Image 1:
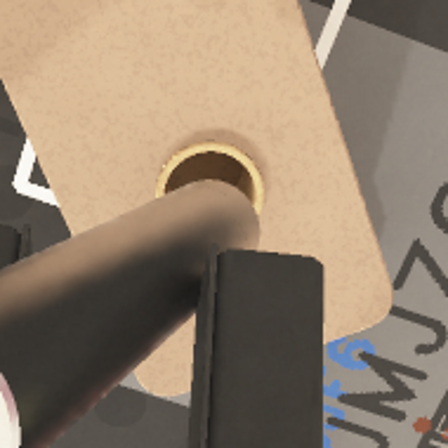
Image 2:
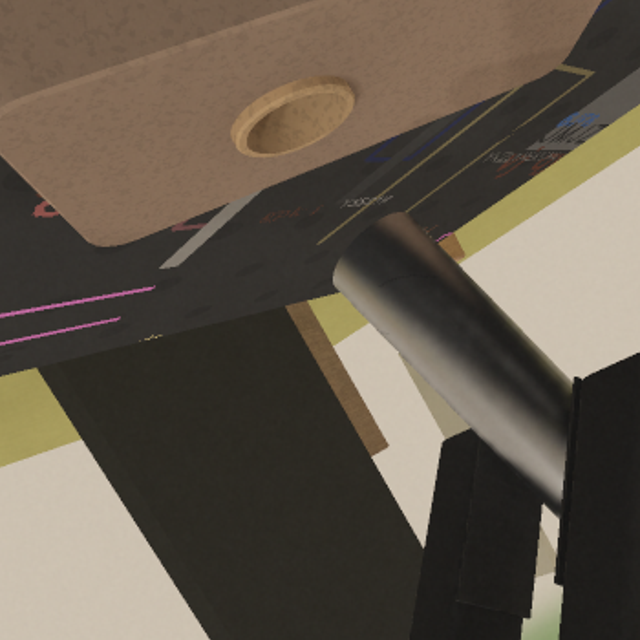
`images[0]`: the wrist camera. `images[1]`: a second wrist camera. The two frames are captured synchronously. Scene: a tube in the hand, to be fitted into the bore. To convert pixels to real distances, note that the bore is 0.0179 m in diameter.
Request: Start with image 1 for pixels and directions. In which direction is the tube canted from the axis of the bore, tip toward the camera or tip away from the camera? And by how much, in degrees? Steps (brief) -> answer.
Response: Tip at [209, 231]
50 mm back along its center line: [103, 300]
If it were straight, that would be at [230, 351]
The difference has a component of 63.2 px toward the camera
At about 7.51 px/mm, that's 63.2 / 7.51 = 8.4 mm
Its tail end leans asin(8.4 / 50) = 10° that way, so its tip points away from the camera
So: away, 10 degrees
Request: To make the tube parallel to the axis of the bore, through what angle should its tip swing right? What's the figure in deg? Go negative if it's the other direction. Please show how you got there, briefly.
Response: Tip at [209, 231]
50 mm back along its center line: [103, 300]
If it were straight, that would be at [230, 351]
The difference has a component of 114.8 px left
At about 8.11 px/mm, that's 114.8 / 8.11 = 14.2 mm
Its tail end leans asin(14.2 / 50) = 16° that way, so its tip points right
So: -16
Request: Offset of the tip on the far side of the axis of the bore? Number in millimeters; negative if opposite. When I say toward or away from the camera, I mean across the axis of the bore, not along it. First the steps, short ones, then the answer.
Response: Image 1: tip at [209, 231], bore at [209, 196]
Image 2: tip at [374, 252], bore at [297, 124]
Let g be the gap along the axis, d the offset away from image 1's camera, and s the offset to the right in image 1
s ≈ -1.1 mm
In image 1 it looks 5.7 mm out along the axis: 0.26 g + 0.96 d + 0.01 s = 5.7
In image 2 it looks 21.8 mm out along the axis: 0.93 g - 0.13 d + 0.34 s = 21.8
Solving: g = 23.8 mm, d = -0.5 mm
So: -0.5
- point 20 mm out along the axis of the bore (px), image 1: [215, 226]
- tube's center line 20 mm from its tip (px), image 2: [455, 337]
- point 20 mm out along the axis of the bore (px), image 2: [358, 236]
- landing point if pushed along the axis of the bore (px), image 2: [302, 120]
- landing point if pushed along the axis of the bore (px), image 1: [203, 195]
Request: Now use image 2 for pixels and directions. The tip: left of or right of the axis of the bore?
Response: right
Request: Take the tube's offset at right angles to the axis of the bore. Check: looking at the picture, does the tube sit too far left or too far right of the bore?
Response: Too far right
